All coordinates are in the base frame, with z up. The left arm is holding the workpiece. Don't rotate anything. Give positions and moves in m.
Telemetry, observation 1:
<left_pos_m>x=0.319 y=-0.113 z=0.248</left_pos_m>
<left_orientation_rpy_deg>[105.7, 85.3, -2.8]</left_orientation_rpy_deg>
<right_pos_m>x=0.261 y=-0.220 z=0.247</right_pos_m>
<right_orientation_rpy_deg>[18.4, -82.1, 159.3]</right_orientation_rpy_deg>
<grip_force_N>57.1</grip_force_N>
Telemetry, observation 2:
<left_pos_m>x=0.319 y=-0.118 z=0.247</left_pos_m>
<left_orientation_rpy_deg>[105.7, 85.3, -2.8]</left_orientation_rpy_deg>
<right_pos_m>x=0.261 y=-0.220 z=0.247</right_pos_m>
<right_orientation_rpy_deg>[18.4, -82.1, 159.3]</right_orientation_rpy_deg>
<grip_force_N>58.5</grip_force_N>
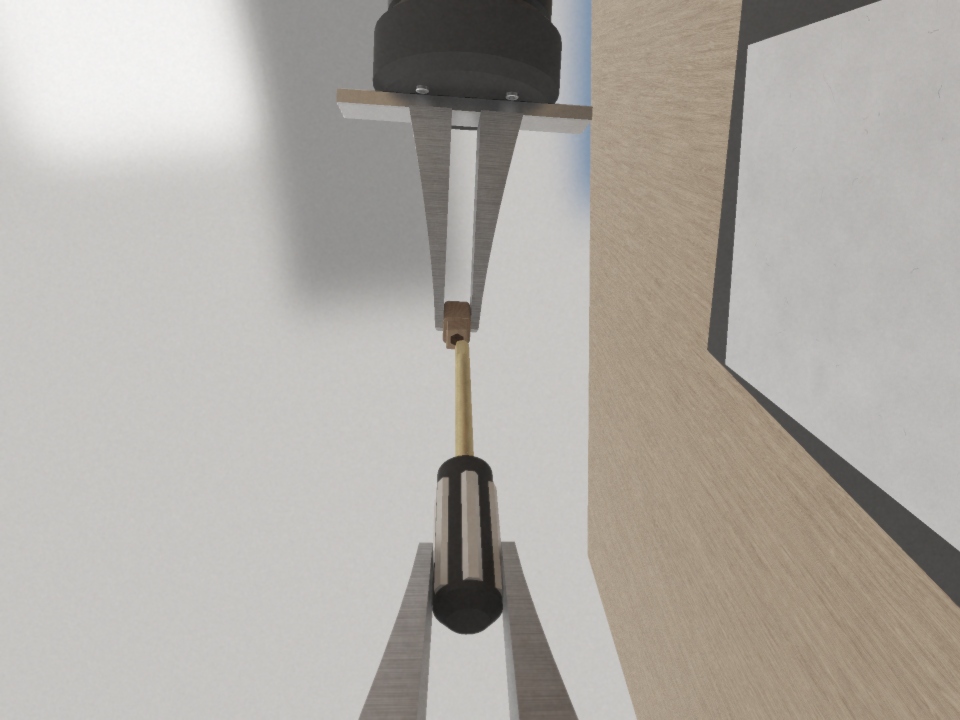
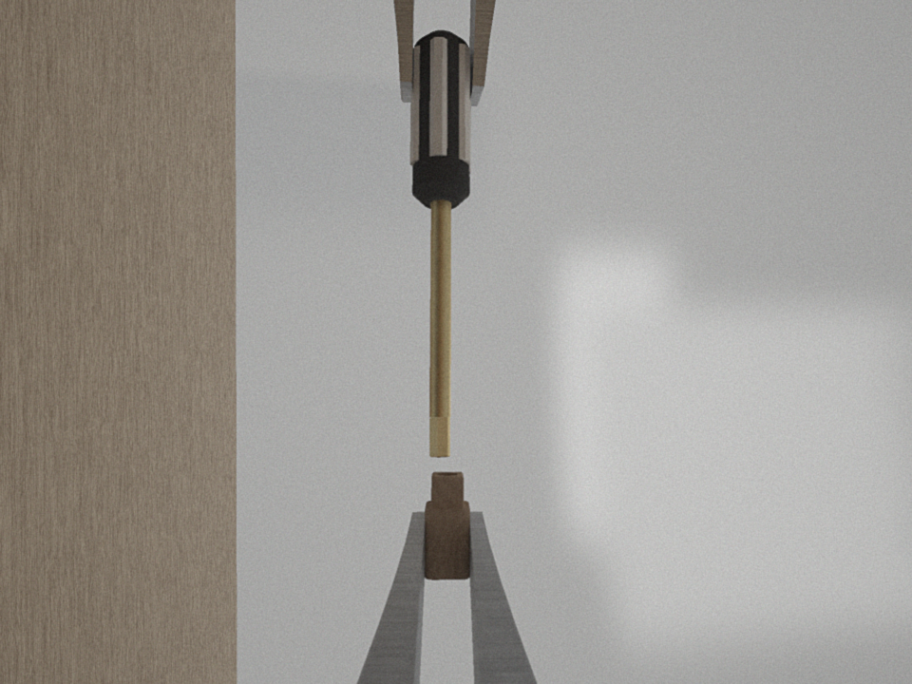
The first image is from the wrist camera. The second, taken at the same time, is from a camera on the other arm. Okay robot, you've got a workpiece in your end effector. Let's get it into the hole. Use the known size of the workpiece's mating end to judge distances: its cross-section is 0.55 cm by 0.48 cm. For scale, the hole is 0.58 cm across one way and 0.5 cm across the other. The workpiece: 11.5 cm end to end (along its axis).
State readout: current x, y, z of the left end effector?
x=0.319 y=-0.118 z=0.247
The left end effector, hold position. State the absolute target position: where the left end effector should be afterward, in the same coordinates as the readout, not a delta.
x=0.319 y=-0.118 z=0.247
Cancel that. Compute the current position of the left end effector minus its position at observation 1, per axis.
x=0.000 y=-0.005 z=-0.001
